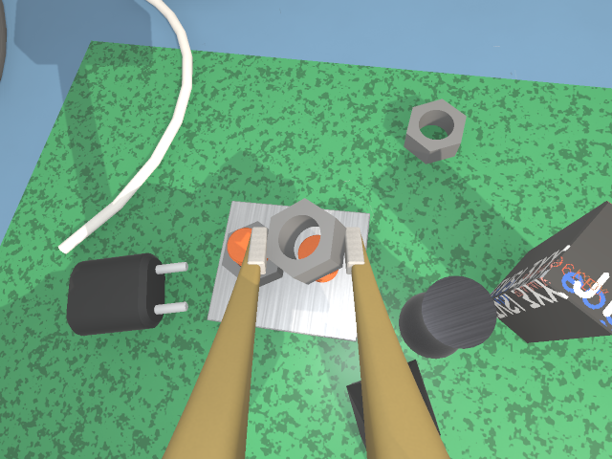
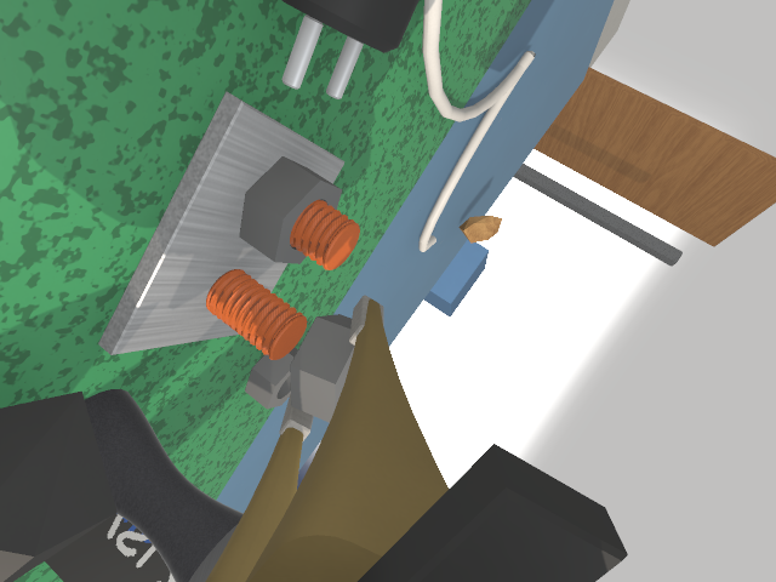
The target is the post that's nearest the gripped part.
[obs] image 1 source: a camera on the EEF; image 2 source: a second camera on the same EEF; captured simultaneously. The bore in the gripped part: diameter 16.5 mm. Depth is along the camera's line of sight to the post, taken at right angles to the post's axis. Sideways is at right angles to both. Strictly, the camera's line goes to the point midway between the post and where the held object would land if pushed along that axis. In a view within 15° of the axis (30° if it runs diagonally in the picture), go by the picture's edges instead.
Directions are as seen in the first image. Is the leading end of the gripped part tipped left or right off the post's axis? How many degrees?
14 degrees right

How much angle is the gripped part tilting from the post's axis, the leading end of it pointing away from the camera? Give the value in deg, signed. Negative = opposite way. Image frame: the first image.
-7

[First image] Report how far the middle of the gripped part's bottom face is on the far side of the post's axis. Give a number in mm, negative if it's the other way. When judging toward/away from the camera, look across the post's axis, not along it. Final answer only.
-0.1
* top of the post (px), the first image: (316, 252)
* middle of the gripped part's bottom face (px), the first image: (313, 246)
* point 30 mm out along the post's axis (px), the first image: (306, 230)
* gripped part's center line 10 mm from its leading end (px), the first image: (303, 239)
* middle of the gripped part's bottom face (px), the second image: (315, 358)
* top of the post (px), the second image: (290, 339)
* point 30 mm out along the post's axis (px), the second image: (373, 401)
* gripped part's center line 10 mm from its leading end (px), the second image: (346, 370)
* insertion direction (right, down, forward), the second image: [-0.80, -0.54, 0.25]
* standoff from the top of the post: 9.6 mm
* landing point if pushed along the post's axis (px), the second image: (290, 338)
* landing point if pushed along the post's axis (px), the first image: (316, 252)
